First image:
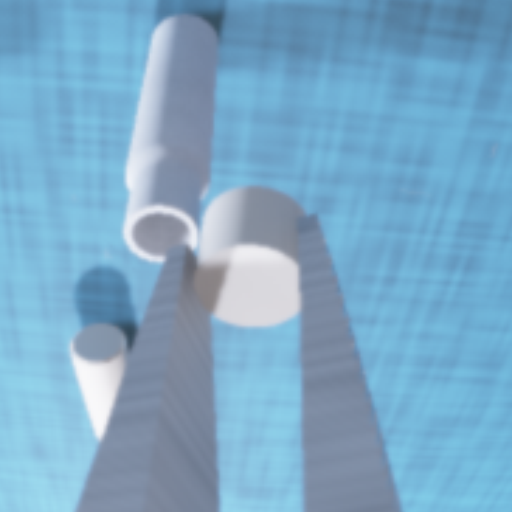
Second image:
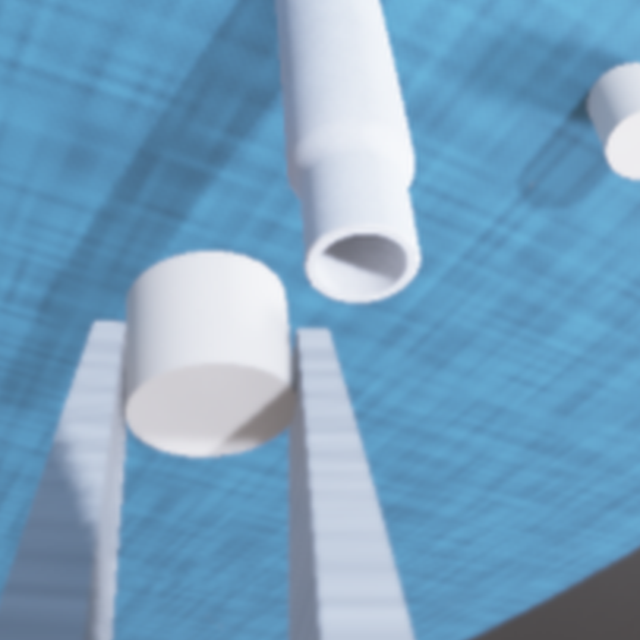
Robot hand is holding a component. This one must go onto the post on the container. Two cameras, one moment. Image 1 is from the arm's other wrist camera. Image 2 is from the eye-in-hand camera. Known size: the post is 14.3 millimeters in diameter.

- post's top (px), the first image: [161, 235]
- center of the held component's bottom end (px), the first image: [257, 226]
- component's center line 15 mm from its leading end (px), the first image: [250, 286]
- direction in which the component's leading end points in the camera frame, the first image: [0.08, -0.67, 0.74]
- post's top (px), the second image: [362, 265]
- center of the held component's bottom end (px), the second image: [204, 303]
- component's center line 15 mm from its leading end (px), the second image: [212, 409]
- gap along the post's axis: 5.8 mm
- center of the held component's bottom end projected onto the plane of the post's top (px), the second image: [206, 267]
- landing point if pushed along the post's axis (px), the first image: [256, 205]

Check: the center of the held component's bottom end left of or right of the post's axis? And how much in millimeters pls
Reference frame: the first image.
right, 17.4 mm

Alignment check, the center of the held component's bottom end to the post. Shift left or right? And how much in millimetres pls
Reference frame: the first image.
left, 17.4 mm

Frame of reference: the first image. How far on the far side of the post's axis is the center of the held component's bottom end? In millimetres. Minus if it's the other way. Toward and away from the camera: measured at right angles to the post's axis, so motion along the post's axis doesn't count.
-8.4

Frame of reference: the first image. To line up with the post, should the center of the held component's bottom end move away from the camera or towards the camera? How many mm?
away, 8.4 mm

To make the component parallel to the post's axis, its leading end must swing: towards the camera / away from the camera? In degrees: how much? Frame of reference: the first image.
away, 1°
